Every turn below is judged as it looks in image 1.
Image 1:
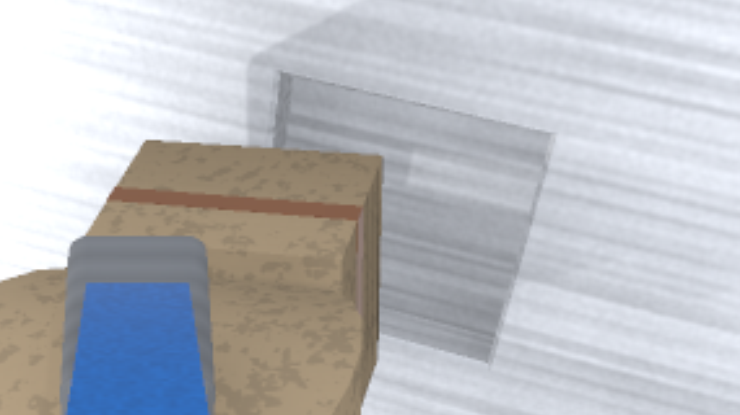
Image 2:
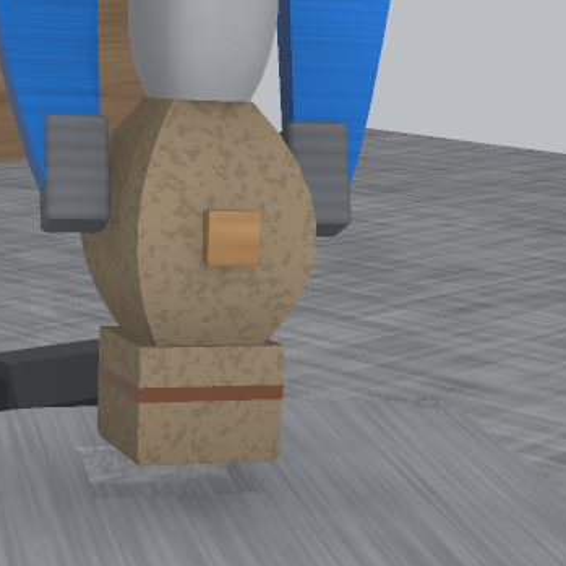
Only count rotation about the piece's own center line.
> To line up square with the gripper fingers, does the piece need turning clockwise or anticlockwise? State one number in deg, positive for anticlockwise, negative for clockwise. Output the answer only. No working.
-6.6
